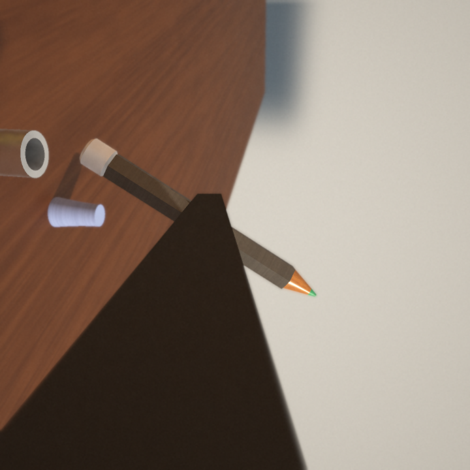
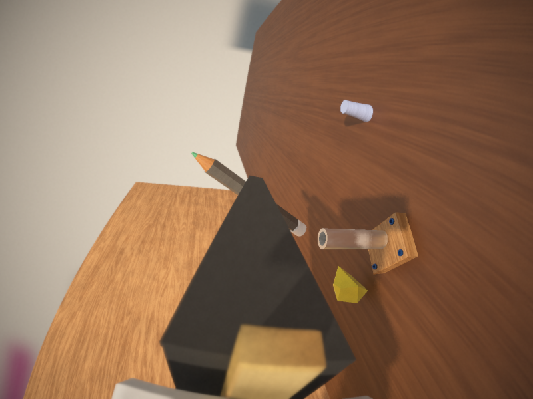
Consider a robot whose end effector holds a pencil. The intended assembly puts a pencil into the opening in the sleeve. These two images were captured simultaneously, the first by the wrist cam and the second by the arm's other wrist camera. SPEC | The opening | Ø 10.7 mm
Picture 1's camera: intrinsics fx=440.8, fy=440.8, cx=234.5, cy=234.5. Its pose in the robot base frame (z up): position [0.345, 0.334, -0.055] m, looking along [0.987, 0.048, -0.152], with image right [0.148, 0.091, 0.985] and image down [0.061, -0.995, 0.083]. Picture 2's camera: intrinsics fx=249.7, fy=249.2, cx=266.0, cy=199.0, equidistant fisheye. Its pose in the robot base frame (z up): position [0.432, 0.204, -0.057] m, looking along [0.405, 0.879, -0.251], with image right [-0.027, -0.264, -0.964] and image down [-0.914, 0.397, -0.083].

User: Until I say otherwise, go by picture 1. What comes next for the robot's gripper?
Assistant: Swing the pencil's rear end 30.0 degrees toward the top of the picture and 12.4 degrees toward the viewer, pivoting on its leading end. Move the pencil 2.6 mm toward the bottom of the picture and 7.5 mm toward the viewer. Then slide it straight in.

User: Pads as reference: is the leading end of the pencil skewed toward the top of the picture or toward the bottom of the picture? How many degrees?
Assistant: 31.9 degrees up
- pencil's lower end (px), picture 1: (86, 149)
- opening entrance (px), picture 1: (35, 154)
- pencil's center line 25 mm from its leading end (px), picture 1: (149, 189)
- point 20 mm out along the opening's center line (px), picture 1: (91, 157)
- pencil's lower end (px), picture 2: (302, 230)
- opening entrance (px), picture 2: (322, 238)
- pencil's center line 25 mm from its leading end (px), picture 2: (279, 214)
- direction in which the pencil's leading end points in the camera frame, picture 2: [0.70, 0.51, 0.49]
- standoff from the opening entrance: 14.2 mm
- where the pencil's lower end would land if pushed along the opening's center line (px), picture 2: (319, 231)
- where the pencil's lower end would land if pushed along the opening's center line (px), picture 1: (48, 147)

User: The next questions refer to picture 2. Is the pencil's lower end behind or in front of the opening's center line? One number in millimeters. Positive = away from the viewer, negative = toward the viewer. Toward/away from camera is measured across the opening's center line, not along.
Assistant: 5.9
